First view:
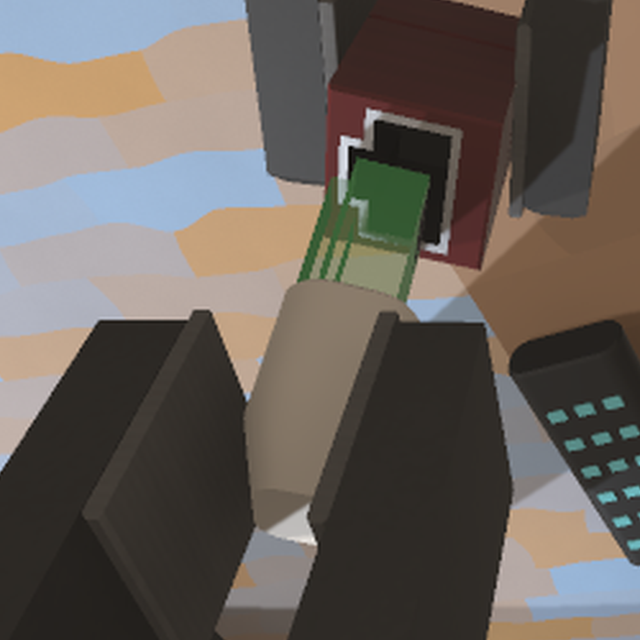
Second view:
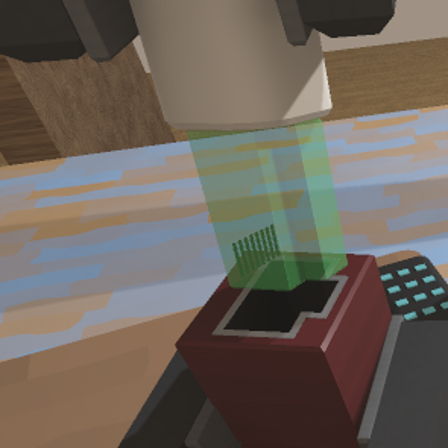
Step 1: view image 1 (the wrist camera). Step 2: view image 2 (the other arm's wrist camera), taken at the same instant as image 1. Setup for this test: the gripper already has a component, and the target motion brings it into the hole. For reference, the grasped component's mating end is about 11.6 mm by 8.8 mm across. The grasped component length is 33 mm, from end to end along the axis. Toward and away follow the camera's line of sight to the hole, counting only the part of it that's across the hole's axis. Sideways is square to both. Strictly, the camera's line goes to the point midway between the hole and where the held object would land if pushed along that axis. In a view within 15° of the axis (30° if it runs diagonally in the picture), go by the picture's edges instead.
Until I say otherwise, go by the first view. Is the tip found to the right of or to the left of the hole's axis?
Left

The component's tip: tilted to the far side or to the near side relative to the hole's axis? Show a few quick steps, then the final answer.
Tip at (390, 206)
30 mm back along its center line: (310, 480)
If it were straight, that would be at (305, 412)
The difference has a component of 74.5 px to the far side
At about 8.87 px/mm, that's 74.5 / 8.87 = 8.4 mm
Its back end leans asin(8.4 / 30) = 16° that way, so its tip points to the near side
Final answer: Near side

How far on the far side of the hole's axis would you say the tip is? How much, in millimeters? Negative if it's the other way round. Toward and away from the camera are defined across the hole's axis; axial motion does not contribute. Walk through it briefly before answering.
The first view: tip at (390, 206), hole at (408, 184)
The second view: tip at (290, 271), hole at (279, 294)
Let g be the gap along the axis, d the offset away from the first view's camera, and s the offset to the right in the first view
s ≈ -0.8 mm
In the first view it looks 2.6 mm out along the axis: 0.53 g + 0.85 d + 0.01 s = 2.6
In the second view it looks 1.9 mm out along the axis: 0.84 g + 0.35 d + 0.42 s = 1.9
Solving: g = 1.9 mm, d = 1.9 mm
Final answer: 1.9

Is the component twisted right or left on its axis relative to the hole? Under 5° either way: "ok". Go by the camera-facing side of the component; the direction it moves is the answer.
ok
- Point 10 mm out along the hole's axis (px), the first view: (386, 240)
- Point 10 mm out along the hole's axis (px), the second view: (243, 211)
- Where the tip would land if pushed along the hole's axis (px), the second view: (296, 285)
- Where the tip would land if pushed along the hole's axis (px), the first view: (394, 196)

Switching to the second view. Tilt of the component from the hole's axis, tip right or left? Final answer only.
Left

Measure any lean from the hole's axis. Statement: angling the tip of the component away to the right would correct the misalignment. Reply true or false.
true
